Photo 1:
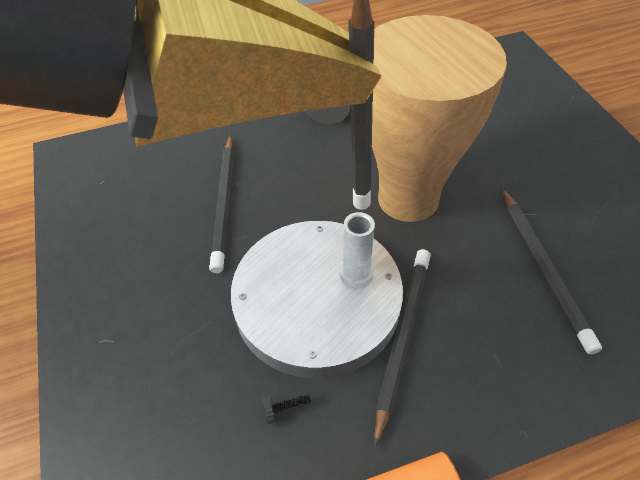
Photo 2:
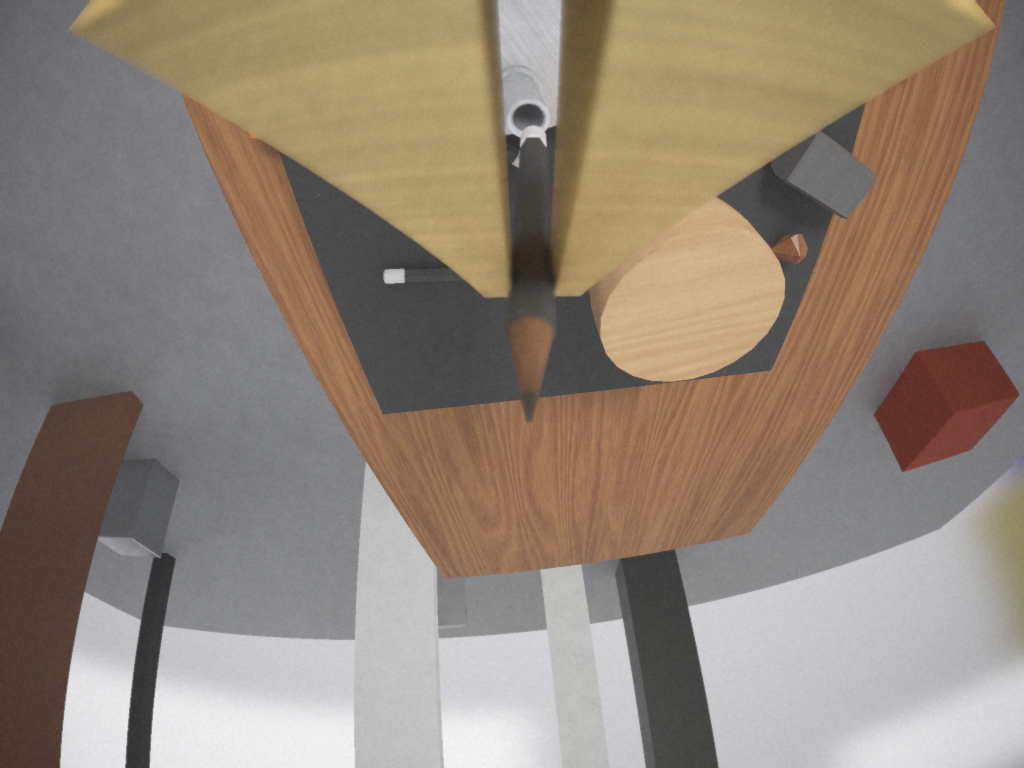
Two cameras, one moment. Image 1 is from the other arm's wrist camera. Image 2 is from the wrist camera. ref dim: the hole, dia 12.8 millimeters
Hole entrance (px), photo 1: (359, 224)
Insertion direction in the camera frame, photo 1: [0.02, 0.61, 0.80]
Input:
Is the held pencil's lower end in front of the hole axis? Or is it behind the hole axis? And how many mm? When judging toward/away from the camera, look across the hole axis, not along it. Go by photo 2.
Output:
Behind, 0.6 mm
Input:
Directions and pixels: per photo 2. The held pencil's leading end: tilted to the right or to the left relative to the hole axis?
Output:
Right
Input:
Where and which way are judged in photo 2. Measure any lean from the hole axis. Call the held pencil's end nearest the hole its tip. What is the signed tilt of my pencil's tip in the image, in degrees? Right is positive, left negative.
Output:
5°
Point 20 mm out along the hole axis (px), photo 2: (534, 136)
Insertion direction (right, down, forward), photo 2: [-0.08, -0.76, 0.65]
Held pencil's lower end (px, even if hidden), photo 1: (361, 203)
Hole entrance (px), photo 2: (528, 119)
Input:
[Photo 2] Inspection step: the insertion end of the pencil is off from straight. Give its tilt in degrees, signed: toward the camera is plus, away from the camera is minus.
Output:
-7°
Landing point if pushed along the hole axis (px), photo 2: (528, 120)
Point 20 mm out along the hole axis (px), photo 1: (360, 200)
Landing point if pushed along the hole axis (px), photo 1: (360, 224)
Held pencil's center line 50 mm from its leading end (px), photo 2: (532, 186)
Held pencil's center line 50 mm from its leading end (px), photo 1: (361, 144)
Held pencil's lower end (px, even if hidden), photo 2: (533, 136)
